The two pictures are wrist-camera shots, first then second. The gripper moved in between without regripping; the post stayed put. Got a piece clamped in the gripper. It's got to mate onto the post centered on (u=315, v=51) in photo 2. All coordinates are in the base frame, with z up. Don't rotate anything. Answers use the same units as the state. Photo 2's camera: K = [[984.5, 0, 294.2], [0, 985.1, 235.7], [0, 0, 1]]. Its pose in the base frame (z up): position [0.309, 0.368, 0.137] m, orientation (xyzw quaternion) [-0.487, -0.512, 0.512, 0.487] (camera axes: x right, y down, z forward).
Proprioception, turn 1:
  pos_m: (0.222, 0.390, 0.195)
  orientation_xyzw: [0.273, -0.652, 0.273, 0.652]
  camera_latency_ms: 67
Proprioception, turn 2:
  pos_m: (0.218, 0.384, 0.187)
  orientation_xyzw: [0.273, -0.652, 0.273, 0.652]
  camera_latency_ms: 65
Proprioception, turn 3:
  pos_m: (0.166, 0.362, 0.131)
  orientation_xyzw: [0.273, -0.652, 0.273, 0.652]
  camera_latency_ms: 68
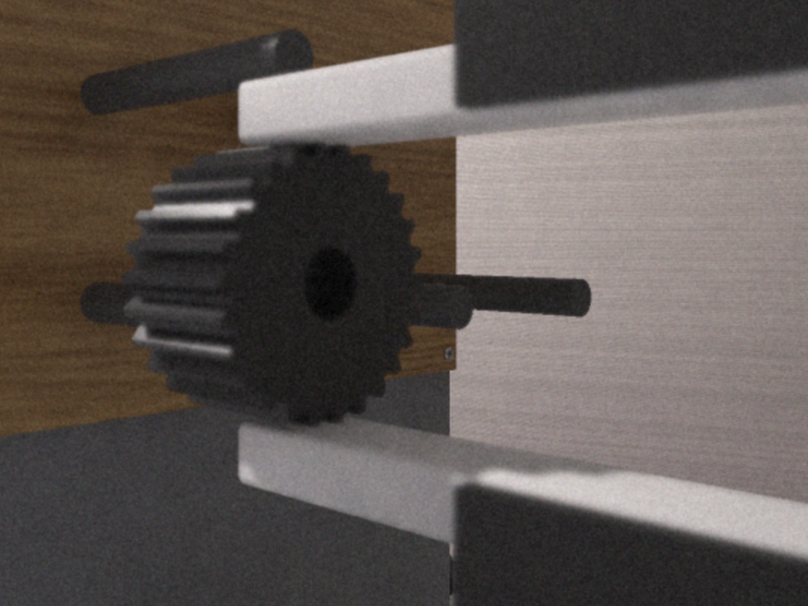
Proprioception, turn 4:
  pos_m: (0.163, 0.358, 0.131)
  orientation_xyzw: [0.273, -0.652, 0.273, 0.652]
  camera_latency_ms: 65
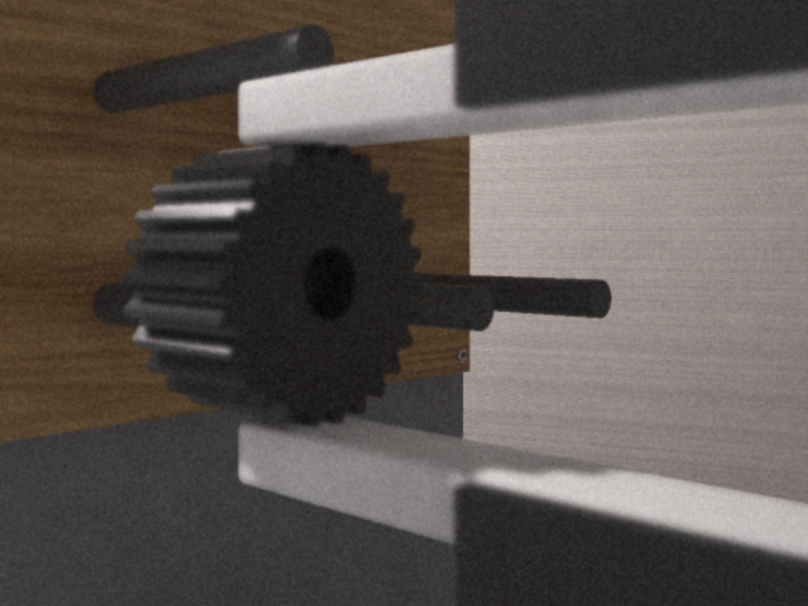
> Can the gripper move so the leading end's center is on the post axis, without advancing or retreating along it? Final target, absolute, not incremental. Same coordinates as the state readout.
(0.149, 0.372, 0.170)
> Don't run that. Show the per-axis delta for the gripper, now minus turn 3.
(-0.003, -0.004, 0.000)
